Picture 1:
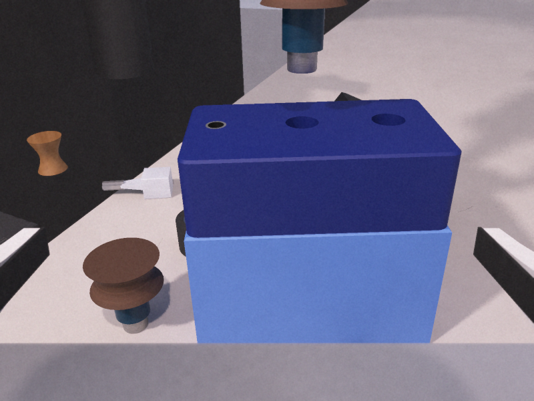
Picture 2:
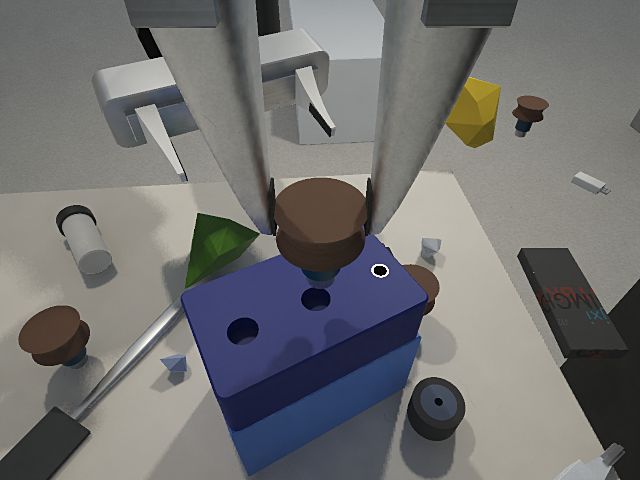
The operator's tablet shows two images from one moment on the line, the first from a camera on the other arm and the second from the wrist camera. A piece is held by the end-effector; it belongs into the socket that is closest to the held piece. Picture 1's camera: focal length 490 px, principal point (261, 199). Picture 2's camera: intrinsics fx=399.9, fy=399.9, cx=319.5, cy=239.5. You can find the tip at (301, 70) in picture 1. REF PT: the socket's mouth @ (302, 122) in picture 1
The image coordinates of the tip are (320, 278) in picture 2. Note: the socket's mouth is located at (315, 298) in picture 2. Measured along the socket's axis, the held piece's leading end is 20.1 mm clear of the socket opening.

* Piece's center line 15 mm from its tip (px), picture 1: (302, 30)
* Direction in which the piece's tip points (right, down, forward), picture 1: [0.01, 0.88, 0.48]
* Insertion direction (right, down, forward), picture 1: [0.03, 0.86, 0.51]
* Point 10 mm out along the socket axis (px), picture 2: (315, 285)
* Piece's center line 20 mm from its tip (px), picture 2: (320, 245)
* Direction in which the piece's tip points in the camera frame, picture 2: [0.00, 0.68, 0.73]
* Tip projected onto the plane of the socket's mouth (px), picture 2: (320, 306)
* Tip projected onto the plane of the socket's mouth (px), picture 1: (301, 118)

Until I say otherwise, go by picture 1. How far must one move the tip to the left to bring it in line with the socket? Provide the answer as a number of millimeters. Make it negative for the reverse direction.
-0.4

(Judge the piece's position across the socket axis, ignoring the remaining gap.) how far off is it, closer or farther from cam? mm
farther, 4.7 mm

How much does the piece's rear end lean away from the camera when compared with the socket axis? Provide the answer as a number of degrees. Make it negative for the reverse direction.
2

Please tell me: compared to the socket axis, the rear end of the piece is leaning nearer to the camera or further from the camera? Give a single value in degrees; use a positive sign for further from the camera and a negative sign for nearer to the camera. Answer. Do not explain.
2

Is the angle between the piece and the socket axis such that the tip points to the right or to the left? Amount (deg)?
Left, 1°

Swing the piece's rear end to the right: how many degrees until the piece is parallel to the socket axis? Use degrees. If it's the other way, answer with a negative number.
-1

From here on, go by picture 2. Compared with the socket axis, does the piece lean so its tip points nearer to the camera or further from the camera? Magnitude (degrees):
Further, 2°

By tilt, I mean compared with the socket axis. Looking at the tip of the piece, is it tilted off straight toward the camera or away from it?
Away
